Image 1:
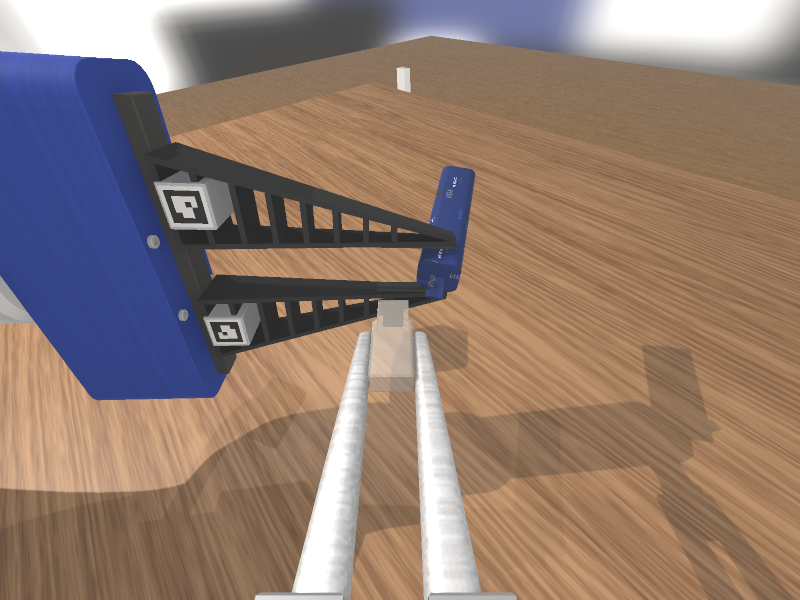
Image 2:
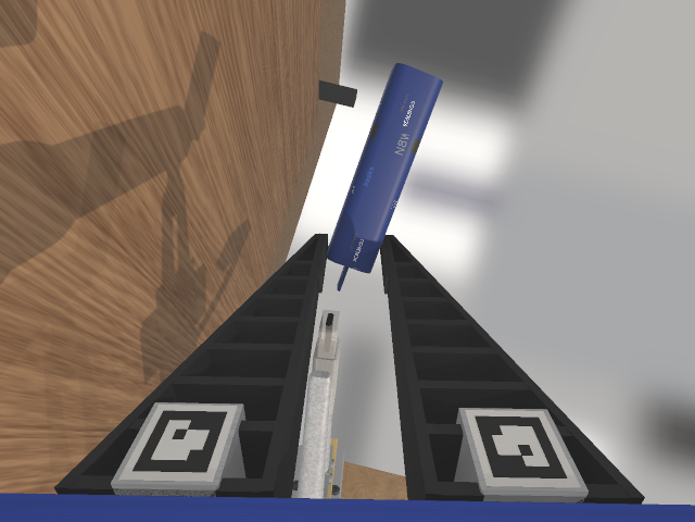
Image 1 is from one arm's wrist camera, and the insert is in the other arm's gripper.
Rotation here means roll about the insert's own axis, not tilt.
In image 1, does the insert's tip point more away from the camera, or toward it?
Toward
